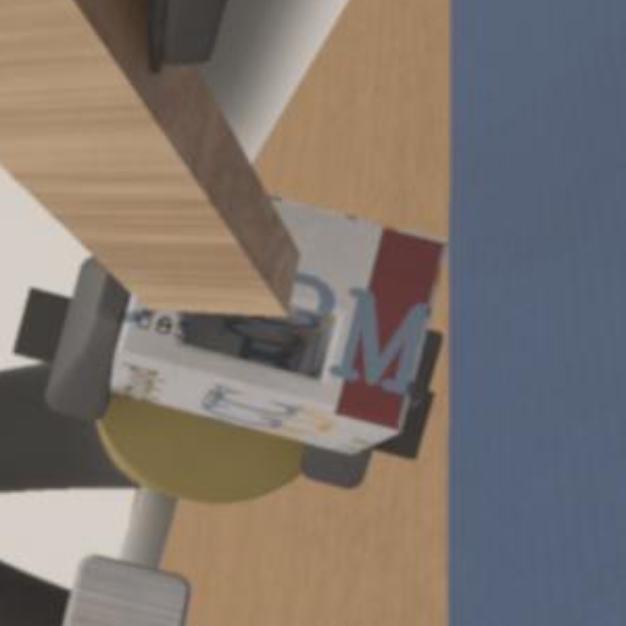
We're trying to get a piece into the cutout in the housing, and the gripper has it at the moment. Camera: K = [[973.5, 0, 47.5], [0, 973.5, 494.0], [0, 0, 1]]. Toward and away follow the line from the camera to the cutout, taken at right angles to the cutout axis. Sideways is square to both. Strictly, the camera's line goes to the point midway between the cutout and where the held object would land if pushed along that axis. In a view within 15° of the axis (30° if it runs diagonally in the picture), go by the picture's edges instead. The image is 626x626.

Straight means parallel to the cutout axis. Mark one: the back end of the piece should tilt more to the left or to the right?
right
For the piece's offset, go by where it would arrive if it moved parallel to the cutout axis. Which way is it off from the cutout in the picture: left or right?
Left
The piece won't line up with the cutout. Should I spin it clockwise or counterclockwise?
Spin it 4° clockwise.
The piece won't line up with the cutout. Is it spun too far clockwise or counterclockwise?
It's spun 4° too far counterclockwise.
